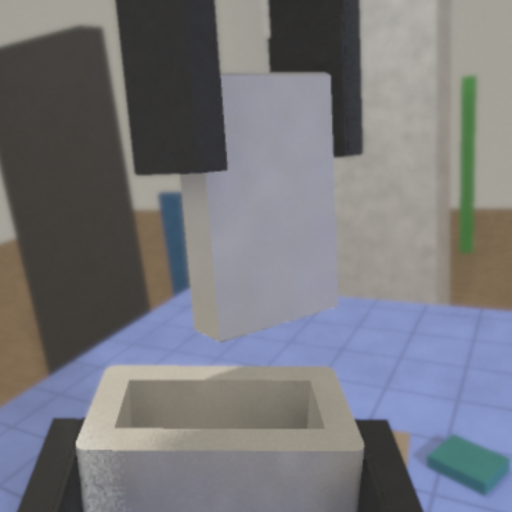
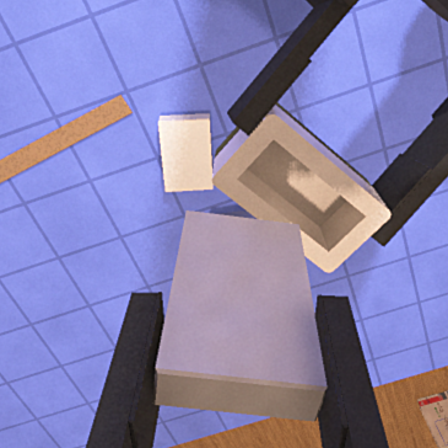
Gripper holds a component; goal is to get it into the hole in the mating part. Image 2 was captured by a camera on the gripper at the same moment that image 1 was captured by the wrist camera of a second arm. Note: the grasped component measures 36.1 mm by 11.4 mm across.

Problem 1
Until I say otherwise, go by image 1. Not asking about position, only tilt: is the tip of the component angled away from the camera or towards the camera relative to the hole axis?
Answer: Towards
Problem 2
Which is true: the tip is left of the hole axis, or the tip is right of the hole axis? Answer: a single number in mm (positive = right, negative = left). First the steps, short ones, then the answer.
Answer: Tip at [268, 319], hole at [219, 402]
Gap along the axis ≈ 11.6 mm
Pushed straight in, it lands at [267, 360]
Its miss has a component of 47.1 px right
Scale that way ≈ 4.21 px/mm
Offset = 47.1 / 4.21 = 11.2 mm
Final answer: 11.2
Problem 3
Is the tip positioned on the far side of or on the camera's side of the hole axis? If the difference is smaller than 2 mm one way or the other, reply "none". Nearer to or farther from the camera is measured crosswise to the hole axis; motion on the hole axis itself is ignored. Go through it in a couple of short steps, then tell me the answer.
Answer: Image 1: tip at [268, 319], hole at [219, 402]
Image 2: tip at [240, 230], hole at [302, 198]
Let g be the gap along the axis, d the offset away from image 1's camera, and s the offset to the right in image 1
s ≈ 11.2 mm
In image 1 it looks 19.9 mm out along the axis: 0.83 g + 0.56 d - 0.03 s = 19.9
In image 2 it looks -22.1 mm across the axis (right is positive): -0.89 d - 0.46 s = -22.1
Solving: g = 11.5 mm, d = 19.0 mm
Final answer: Far side
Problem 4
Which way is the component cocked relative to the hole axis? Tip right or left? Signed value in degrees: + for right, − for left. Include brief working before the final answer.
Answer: Tip at [268, 319]
50 mm back along its center line: [255, 111]
If it were straight, that would be at [275, 109]
The difference has a component of 19.1 px left
At about 4.51 px/mm, that's 19.1 / 4.51 = 4.2 mm
Its back end leans asin(4.2 / 50) = 5° that way, so its tip points right
Final answer: 5
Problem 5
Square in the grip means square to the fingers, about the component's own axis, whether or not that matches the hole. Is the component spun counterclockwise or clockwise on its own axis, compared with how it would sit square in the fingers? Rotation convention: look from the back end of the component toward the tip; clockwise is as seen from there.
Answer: Clockwise
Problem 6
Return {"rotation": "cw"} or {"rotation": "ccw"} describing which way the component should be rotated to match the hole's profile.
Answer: {"rotation": "cw"}
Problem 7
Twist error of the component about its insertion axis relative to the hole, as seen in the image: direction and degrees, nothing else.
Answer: counterclockwise 33°
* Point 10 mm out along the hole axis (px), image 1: [219, 362]
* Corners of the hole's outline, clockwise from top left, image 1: [129, 379], [310, 380], [325, 429], [114, 428]
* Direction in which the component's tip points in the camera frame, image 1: [0.08, 0.98, 0.20]
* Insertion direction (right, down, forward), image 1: [0.01, 0.95, 0.32]
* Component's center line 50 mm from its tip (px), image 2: [238, 366]
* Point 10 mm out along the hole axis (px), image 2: [306, 211]
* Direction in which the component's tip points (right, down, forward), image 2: [0.02, -0.45, 0.90]
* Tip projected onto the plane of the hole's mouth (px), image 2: [240, 214]
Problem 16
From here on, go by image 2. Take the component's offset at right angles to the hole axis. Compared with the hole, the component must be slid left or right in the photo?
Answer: Right
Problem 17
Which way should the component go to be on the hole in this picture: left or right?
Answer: right
